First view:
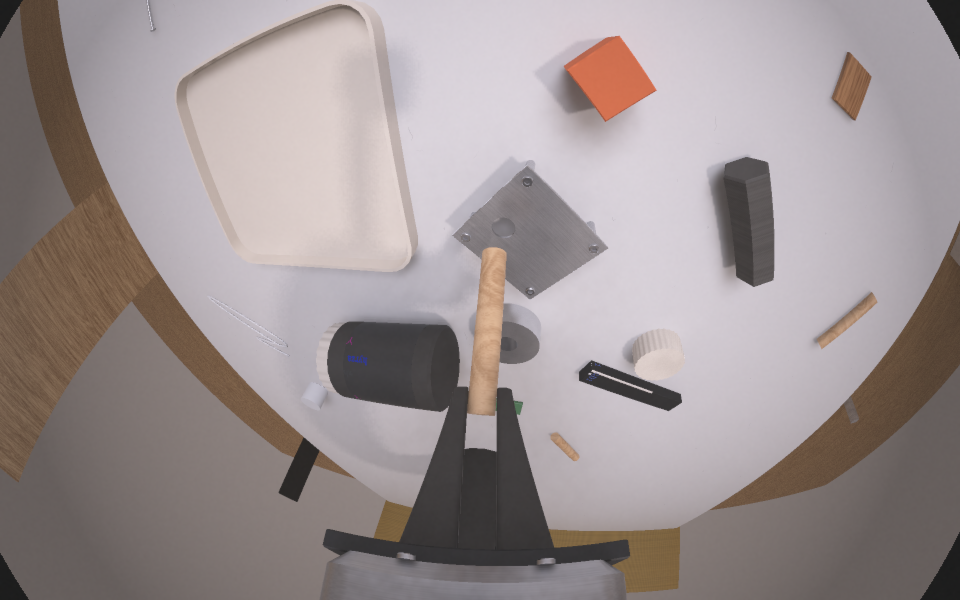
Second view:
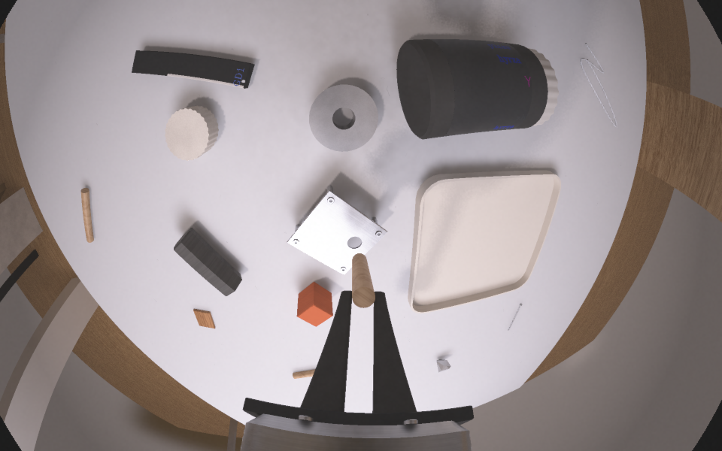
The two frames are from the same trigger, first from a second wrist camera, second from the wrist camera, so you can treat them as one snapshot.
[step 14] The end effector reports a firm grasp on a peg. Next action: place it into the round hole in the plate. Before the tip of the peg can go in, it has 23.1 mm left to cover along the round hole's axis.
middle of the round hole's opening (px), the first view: (503,227)
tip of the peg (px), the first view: (494,253)
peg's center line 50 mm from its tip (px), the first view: (485,363)
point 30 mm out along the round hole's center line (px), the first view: (494,263)
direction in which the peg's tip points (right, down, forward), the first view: [0.09, -0.92, 0.39]
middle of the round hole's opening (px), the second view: (354,242)
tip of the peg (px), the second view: (359,260)
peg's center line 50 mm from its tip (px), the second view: (362,283)
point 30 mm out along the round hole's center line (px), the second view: (359,266)
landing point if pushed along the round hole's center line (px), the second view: (355,242)
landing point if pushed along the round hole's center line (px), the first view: (501,227)

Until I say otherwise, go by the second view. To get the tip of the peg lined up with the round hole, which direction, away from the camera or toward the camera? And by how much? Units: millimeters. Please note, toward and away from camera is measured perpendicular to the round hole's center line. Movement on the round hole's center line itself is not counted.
toward, 0.2 mm

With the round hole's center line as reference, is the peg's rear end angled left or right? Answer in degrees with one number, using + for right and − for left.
-1

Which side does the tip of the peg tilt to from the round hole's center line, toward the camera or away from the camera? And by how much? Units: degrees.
away, 25°

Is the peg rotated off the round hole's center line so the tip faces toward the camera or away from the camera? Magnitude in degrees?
away, 25°
